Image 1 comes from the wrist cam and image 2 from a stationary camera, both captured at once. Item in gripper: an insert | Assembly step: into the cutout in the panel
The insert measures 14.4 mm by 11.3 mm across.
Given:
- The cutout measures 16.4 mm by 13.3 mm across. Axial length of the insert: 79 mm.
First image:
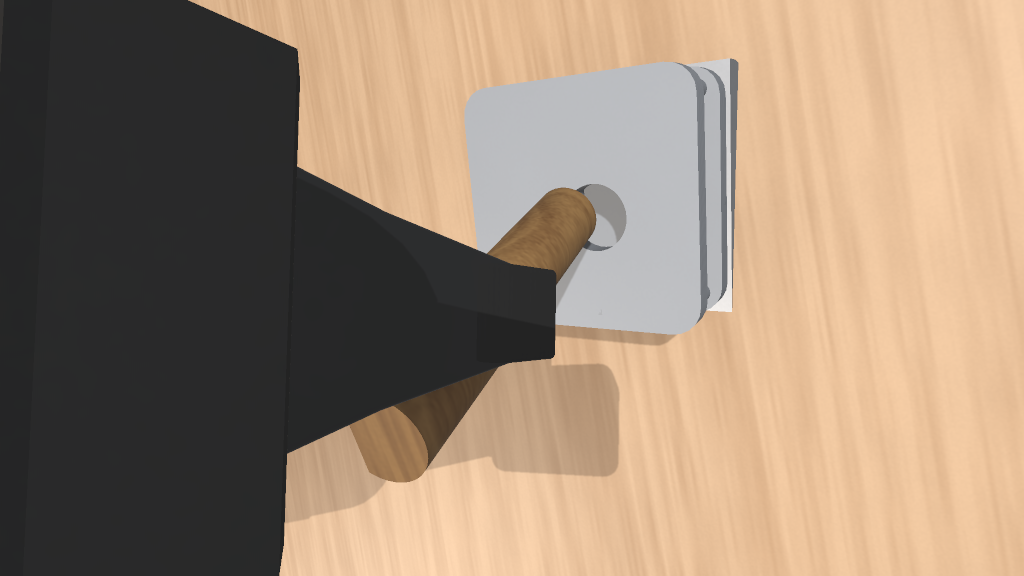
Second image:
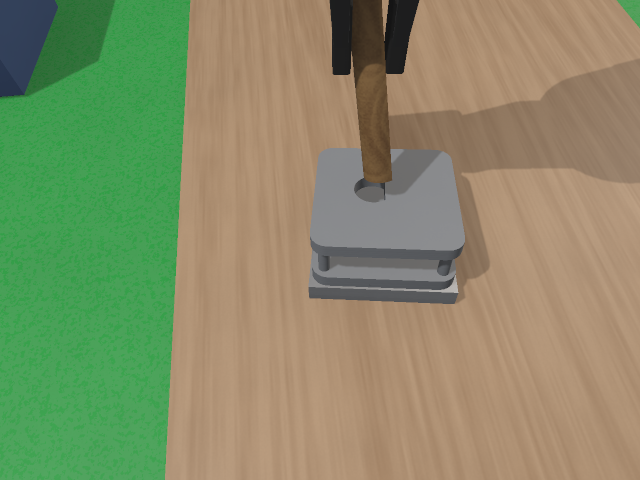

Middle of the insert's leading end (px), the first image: (566, 217)
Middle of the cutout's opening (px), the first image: (594, 217)
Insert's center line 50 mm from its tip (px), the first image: (474, 326)
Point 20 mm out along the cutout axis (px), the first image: (556, 231)
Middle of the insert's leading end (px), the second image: (381, 174)
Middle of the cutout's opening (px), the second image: (373, 189)
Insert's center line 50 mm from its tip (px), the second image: (371, 49)
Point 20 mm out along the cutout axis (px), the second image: (375, 151)
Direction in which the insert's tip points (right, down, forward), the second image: [0.14, 0.82, 0.56]
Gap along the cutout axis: 9.6 mm
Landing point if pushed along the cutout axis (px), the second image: (379, 191)
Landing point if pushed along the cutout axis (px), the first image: (583, 211)

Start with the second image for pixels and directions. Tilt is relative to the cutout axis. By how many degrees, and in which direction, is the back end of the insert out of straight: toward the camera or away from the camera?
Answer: 13°, away from the camera

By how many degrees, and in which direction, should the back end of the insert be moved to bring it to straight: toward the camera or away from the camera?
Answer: 13°, toward the camera

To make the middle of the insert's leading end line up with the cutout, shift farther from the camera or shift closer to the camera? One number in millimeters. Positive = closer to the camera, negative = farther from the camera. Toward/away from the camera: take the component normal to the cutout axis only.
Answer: -1.4

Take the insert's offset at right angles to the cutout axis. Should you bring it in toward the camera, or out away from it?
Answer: Out away from it

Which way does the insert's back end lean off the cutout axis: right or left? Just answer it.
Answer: Left

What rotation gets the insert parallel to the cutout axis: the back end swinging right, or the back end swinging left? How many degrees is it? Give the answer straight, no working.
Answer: Right, 8 degrees

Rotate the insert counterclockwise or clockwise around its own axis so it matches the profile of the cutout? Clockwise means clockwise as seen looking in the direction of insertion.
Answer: Clockwise
